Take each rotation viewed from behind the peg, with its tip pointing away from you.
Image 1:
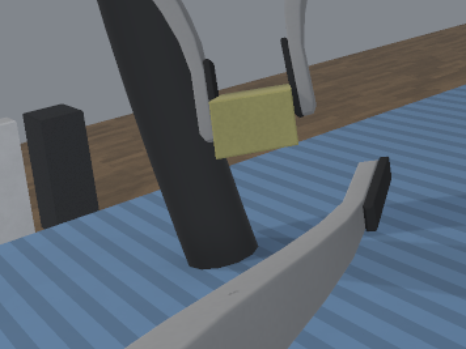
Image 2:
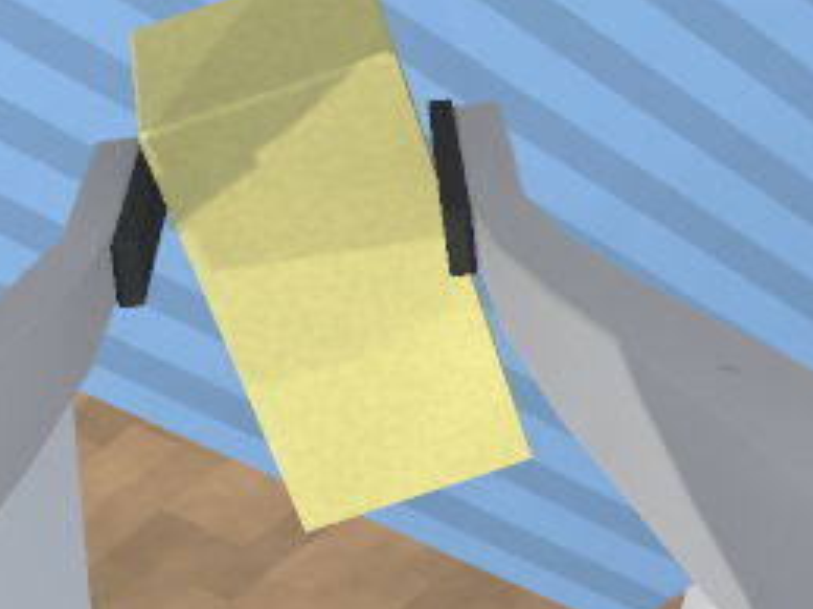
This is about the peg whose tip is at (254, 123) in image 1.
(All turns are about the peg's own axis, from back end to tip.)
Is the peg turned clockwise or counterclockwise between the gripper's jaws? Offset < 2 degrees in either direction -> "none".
counterclockwise
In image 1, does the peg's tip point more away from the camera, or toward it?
toward
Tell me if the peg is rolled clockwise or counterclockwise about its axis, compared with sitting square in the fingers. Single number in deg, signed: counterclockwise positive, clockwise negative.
7
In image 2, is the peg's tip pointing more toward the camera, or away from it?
away
